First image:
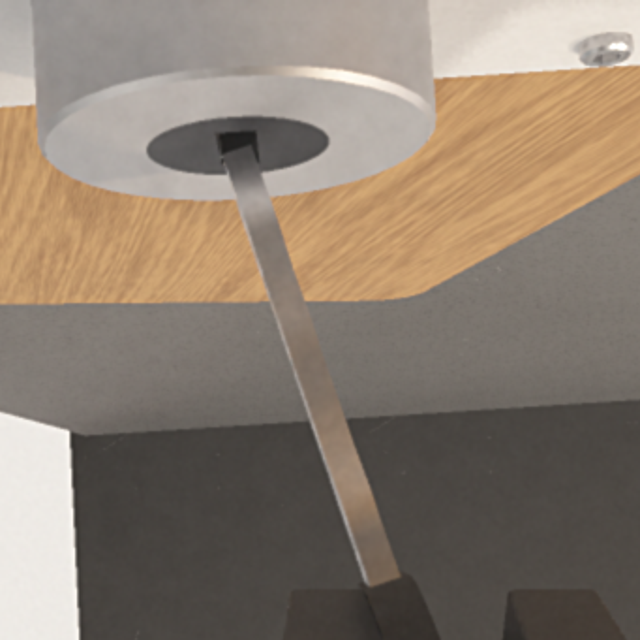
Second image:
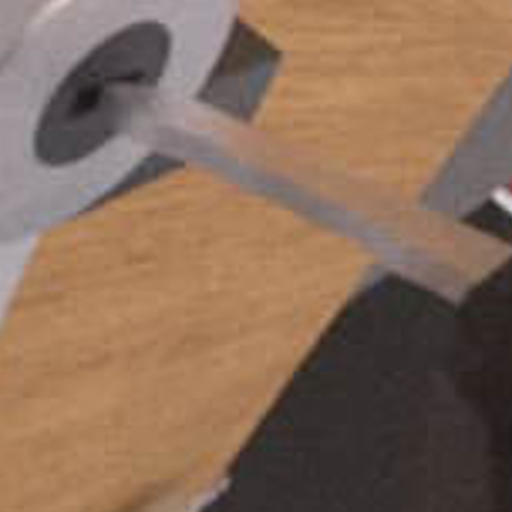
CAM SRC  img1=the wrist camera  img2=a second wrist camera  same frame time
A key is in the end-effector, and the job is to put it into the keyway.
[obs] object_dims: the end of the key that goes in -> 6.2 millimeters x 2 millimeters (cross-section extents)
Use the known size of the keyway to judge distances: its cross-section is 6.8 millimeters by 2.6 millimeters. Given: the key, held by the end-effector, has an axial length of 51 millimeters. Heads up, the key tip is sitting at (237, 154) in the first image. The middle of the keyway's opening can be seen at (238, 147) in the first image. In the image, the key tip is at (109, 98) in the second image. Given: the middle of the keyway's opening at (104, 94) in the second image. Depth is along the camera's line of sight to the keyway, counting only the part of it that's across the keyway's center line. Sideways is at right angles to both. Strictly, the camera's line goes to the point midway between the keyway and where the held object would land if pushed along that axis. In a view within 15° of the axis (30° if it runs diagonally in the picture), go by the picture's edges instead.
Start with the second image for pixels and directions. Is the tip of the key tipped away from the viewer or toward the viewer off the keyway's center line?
away
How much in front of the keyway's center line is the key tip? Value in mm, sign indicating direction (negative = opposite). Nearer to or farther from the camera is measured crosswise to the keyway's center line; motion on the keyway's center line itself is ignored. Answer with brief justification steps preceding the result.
The second image: tip at (109, 98), keyway at (104, 94)
The first image: tip at (237, 154), keyway at (238, 147)
Let g be the gap along the axis, d the offset away from the second image's camera, and s the offset downward in the second image
s ≈ 0.0 mm
In the second image it looks 0.4 mm out along the axis: 0.91 g + 0.42 d = 0.4
In the first image it looks -0.1 mm across the axis (right is positive): -0.56 d - 0.83 s = -0.1
Solving: g = 0.4 mm, d = 0.2 mm
Answer: -0.2
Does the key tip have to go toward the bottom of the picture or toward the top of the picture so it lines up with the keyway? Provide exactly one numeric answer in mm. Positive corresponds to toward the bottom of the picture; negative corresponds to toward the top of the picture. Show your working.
Tip at (109, 98), keyway at (104, 94)
Gap along the axis ≈ 0.4 mm
Pushed straight in, it lands at (104, 94)
Its miss has a component of 0.4 px toward the bottom of the picture
Scale that way ≈ 15.25 px/mm
Offset = 0.4 / 15.25 = 0.0 mm
Answer: 0.0
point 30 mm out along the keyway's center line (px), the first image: (263, 602)
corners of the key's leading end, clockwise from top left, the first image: (222, 154), (250, 144), (252, 153), (223, 163)
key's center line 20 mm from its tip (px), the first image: (334, 439)
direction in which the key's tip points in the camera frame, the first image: [-0.32, -0.95, 0.06]
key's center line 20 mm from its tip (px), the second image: (361, 218)
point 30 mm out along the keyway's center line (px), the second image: (450, 385)
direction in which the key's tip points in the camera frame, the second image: [-0.86, -0.35, 0.37]
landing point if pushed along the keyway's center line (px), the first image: (236, 147)
